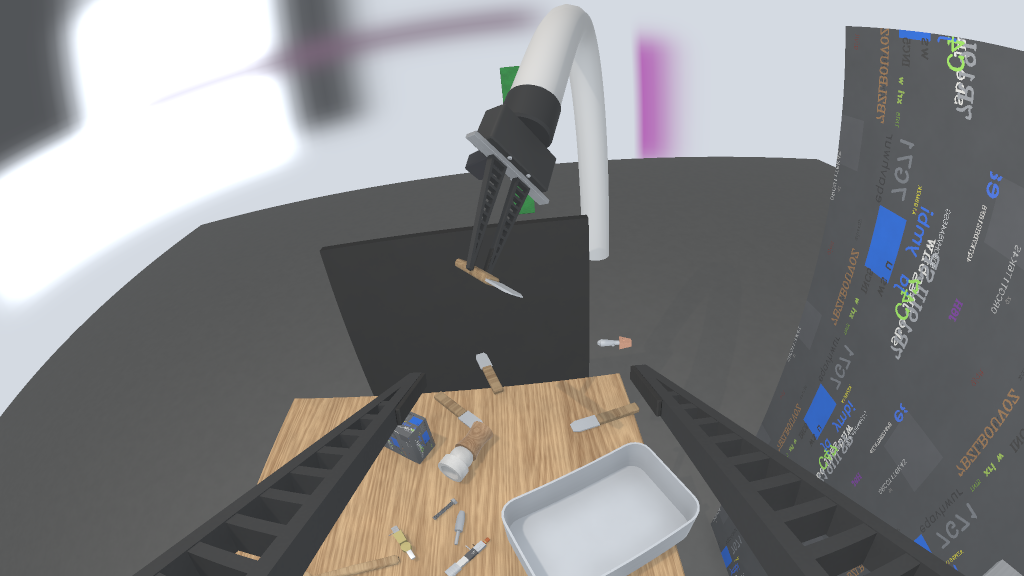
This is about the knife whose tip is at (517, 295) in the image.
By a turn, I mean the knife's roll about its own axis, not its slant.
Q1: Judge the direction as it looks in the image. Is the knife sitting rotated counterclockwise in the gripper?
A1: Yes
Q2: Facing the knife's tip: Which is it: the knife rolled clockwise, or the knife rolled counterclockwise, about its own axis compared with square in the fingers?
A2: Counterclockwise
